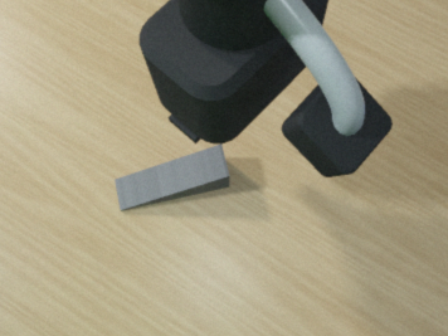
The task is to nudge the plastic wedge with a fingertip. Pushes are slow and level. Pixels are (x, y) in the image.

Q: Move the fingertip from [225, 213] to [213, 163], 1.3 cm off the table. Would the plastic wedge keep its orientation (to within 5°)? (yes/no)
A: no

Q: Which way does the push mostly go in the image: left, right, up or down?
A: up
